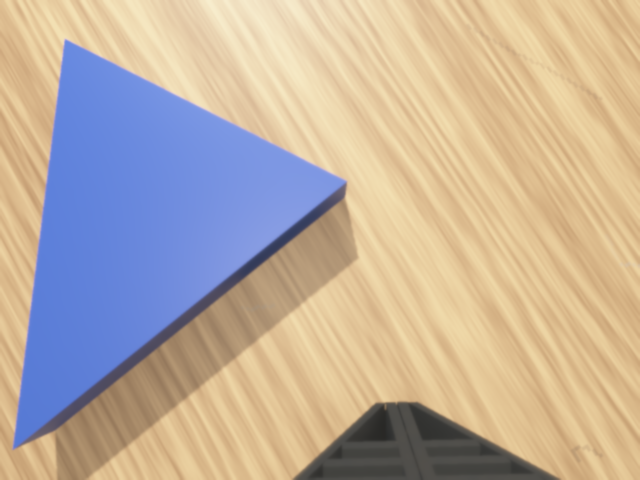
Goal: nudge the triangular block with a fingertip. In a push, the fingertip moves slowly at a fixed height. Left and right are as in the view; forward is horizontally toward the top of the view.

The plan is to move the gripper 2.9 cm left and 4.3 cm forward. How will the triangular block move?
It slides, and turns counterclockwise by about 35° (seen from above).

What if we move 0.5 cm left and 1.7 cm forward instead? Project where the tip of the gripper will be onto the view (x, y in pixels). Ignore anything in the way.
(363, 339)
